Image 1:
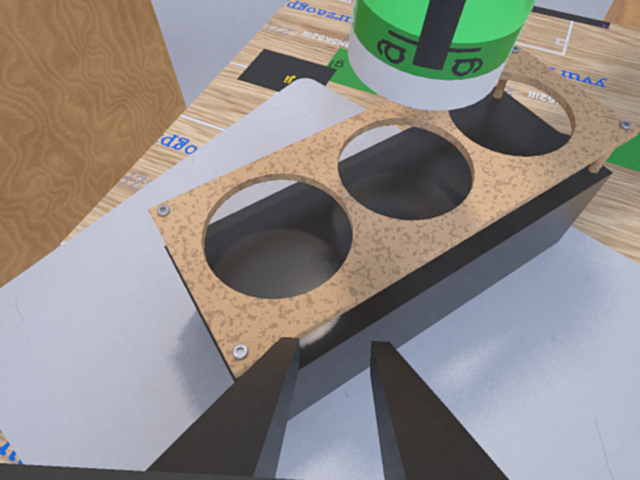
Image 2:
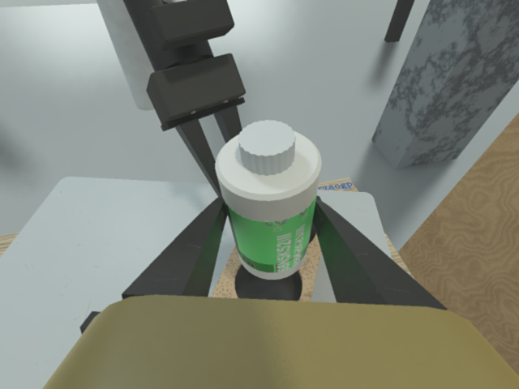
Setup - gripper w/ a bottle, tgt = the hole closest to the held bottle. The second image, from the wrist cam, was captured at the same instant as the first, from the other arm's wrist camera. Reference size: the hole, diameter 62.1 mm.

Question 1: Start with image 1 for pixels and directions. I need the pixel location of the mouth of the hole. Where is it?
(405, 165)
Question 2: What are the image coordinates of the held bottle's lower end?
(421, 61)
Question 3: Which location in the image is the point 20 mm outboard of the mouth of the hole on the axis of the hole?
(412, 132)
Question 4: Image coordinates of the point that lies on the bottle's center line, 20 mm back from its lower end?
(437, 6)
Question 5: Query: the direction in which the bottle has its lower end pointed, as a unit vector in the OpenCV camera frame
[-0.06, 0.52, 0.85]
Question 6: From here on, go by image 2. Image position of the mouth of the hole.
(268, 281)
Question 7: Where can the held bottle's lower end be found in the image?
(272, 247)
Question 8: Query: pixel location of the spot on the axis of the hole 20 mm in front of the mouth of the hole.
(269, 271)
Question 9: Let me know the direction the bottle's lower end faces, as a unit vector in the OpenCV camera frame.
[0.06, 0.64, 0.76]
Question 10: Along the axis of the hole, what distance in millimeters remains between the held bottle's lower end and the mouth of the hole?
55.6 mm
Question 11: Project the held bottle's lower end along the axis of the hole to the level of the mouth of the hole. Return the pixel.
(269, 277)
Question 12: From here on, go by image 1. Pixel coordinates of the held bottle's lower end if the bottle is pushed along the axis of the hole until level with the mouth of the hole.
(400, 169)
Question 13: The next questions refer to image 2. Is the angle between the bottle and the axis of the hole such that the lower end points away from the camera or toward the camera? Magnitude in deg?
away, 1.3 degrees
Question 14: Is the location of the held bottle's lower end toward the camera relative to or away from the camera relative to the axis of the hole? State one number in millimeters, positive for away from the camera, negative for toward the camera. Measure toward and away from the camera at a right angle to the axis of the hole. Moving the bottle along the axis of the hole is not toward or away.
3.6
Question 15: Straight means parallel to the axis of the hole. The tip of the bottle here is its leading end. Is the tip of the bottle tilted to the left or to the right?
The tip is tilted to the right.
